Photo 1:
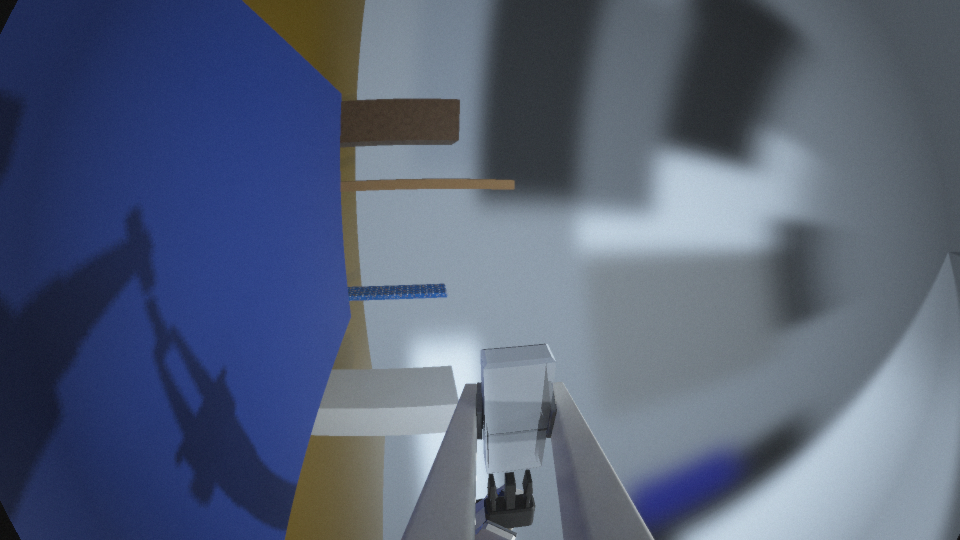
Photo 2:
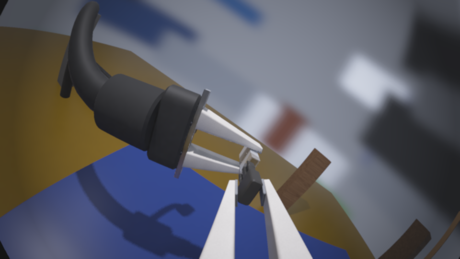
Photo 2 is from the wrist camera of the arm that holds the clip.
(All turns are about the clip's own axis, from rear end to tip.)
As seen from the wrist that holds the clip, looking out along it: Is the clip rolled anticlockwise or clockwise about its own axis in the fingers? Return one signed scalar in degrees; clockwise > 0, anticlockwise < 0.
29
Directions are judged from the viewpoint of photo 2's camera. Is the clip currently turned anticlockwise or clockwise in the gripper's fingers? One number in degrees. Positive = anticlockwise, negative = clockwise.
-29
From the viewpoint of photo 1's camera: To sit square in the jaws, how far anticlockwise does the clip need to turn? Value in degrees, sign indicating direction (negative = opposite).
-29
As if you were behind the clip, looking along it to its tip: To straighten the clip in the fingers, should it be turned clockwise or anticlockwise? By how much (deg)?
29° anticlockwise
